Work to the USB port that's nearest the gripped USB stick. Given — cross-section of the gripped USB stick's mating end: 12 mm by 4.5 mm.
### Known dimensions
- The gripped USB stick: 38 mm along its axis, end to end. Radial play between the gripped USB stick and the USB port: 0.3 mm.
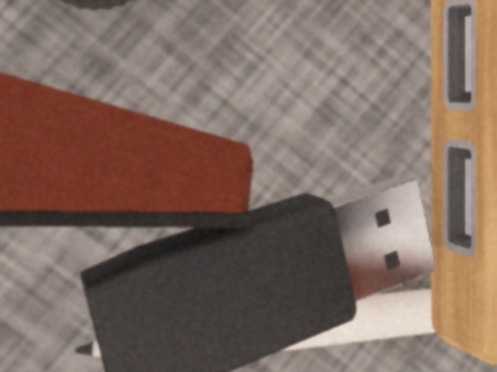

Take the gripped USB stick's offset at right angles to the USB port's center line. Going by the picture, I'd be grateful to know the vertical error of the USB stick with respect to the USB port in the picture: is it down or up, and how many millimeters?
Down, 2.5 mm
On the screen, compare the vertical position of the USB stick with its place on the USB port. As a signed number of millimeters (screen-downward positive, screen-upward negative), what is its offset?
+2.5 mm
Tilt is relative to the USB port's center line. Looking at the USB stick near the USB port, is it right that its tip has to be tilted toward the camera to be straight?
No
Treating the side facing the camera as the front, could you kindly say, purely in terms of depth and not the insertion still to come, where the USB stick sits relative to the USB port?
Behind it
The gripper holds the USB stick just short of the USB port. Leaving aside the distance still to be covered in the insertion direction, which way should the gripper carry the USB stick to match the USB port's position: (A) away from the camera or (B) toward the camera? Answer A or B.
B
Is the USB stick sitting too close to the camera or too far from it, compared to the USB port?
Too far
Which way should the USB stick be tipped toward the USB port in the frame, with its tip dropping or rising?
dropping
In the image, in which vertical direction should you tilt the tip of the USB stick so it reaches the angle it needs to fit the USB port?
Down
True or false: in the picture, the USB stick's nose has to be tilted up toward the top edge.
False
